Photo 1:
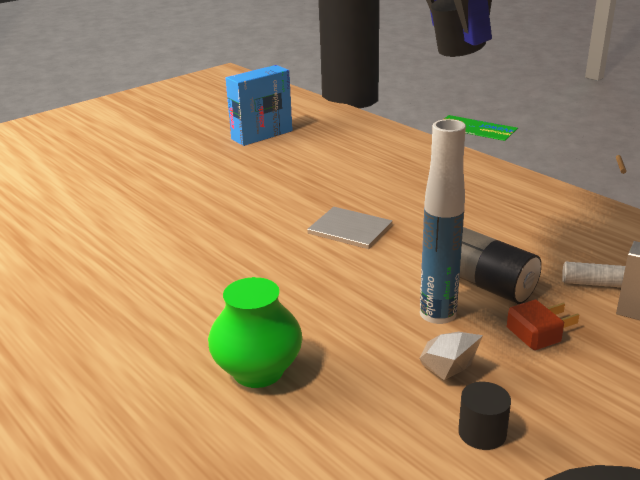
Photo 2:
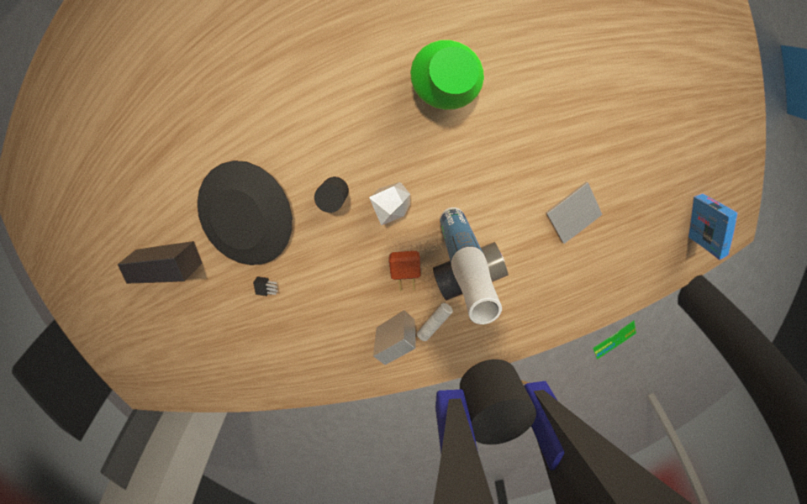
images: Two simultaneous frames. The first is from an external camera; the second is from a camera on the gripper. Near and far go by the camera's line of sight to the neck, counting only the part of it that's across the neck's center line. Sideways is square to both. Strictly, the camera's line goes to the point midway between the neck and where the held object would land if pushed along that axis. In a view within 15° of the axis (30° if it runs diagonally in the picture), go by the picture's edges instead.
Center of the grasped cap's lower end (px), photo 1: [461, 46]
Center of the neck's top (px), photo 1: [449, 125]
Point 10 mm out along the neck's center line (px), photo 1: [450, 107]
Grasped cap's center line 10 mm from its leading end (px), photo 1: [459, 27]
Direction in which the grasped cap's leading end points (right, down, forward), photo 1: [0.24, 0.80, 0.55]
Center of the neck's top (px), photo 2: [485, 311]
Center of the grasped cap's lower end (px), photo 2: [488, 382]
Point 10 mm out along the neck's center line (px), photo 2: [489, 324]
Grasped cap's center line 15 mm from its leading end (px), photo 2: [497, 407]
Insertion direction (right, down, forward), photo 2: [0.01, -0.48, 0.88]
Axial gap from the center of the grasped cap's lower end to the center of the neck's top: 0.0448 m
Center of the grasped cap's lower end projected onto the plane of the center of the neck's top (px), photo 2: [470, 312]
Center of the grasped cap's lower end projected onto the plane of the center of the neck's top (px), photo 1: [456, 130]
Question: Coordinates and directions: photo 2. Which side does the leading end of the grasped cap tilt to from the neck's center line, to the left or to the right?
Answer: Left
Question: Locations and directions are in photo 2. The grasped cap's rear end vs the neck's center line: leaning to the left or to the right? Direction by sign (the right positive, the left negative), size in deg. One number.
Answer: 4.8
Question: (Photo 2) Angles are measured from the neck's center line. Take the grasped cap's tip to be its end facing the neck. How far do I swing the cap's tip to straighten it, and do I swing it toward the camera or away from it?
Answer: 11.9°, toward the camera
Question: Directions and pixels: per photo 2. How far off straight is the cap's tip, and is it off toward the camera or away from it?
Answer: 11.9°, away from the camera
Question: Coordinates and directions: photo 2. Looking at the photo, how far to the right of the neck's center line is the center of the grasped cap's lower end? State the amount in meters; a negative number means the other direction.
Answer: -0.0075
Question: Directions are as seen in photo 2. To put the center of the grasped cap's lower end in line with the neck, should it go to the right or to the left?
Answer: Right
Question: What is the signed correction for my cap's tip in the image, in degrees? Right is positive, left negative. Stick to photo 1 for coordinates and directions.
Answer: -11.3°
